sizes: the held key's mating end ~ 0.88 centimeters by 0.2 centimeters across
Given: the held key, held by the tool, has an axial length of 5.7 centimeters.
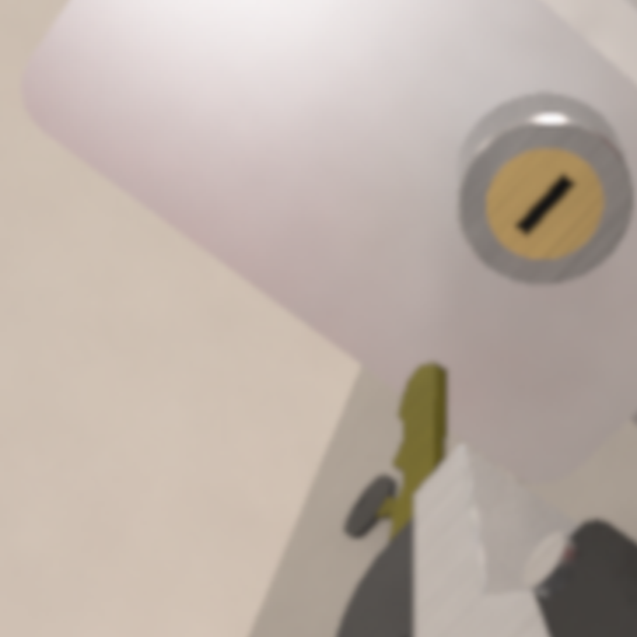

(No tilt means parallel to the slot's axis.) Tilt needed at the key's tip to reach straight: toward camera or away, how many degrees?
Away, 6.2°
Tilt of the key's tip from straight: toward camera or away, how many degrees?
Toward, 6.2°
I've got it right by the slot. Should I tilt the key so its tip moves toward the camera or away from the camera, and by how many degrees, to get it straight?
Tip away from the camera, 6.2°
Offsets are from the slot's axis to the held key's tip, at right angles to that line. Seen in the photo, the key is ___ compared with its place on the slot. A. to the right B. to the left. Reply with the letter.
B
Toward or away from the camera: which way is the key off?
Away from the camera
